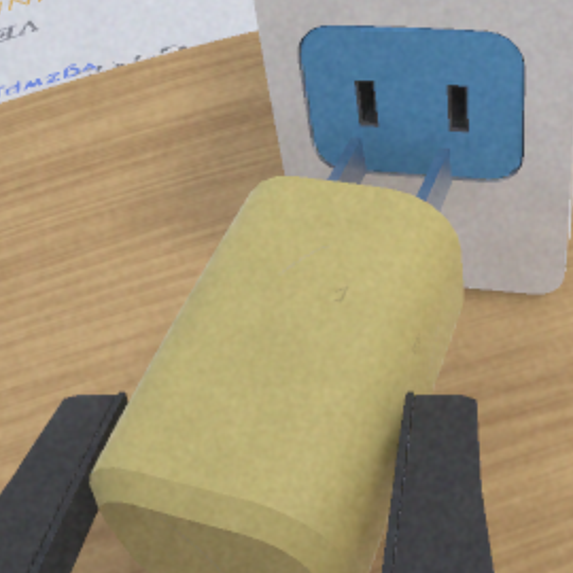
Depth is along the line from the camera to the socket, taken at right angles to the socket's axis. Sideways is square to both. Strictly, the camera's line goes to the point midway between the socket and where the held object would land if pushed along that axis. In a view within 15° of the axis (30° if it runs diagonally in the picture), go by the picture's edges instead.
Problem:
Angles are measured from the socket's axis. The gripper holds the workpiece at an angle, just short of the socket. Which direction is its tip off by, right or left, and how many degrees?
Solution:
Right, 4 degrees

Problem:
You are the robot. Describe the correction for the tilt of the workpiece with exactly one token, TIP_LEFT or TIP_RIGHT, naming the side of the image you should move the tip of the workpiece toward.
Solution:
TIP_LEFT

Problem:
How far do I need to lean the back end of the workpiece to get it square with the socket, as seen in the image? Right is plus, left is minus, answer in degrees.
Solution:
4°

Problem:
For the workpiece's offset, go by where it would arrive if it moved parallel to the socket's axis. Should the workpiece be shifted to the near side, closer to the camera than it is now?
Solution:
Yes

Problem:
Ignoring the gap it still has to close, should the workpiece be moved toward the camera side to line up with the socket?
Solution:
Yes

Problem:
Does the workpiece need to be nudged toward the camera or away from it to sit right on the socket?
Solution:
Toward it

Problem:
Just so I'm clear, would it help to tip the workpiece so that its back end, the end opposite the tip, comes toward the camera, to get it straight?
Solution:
Yes

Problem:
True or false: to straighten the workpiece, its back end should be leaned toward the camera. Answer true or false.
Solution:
true
